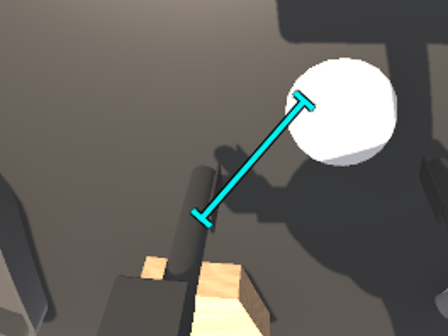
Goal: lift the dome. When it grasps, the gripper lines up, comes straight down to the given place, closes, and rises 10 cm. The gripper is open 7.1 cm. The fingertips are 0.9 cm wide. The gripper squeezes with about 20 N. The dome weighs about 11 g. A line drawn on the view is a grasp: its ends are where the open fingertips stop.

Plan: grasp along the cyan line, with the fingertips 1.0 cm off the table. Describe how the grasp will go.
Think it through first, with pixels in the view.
Open fingertips: (201, 218) and (304, 100)
Way in: a finger hits the dome at (316, 115).
Answer: A finger hits the dome on the way in.
